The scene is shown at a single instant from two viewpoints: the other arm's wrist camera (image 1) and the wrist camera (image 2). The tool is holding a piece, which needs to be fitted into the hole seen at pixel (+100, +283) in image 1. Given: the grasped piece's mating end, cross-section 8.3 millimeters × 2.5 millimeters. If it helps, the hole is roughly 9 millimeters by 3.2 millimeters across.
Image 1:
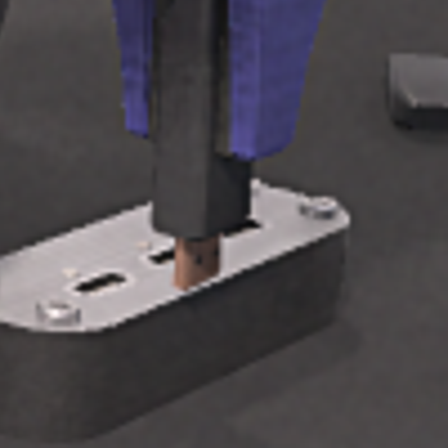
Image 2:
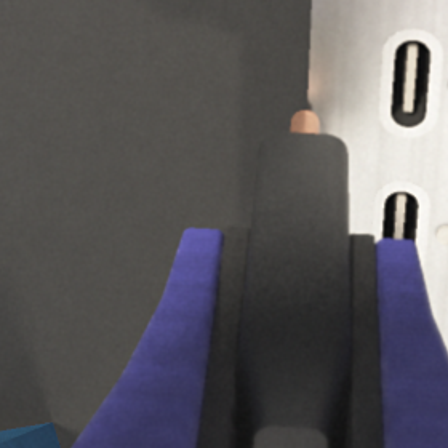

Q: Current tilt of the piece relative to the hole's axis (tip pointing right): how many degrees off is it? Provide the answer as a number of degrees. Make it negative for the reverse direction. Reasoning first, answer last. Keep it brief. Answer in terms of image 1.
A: Tip at (196, 281)
30 mm back along its center line: (212, 36)
If it were straight, that would be at (221, 37)
The difference has a component of 9.8 px left
At about 8.71 px/mm, that's 9.8 / 8.71 = 1.1 mm
Its back end leans asin(1.1 / 30) = 2° that way, so its tip points right
Answer: 2
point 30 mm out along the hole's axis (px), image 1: (122, 40)
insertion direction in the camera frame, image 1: [-0.06, 0.94, 0.34]
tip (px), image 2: (303, 148)
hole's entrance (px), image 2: (410, 84)
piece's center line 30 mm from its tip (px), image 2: (293, 387)
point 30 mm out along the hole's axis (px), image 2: (419, 314)
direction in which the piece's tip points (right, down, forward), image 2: [0.05, -0.37, 0.93]
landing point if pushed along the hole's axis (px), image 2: (304, 141)
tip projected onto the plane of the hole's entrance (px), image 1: (195, 290)

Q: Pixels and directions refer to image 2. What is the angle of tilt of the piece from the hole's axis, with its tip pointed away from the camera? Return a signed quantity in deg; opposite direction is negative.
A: 1
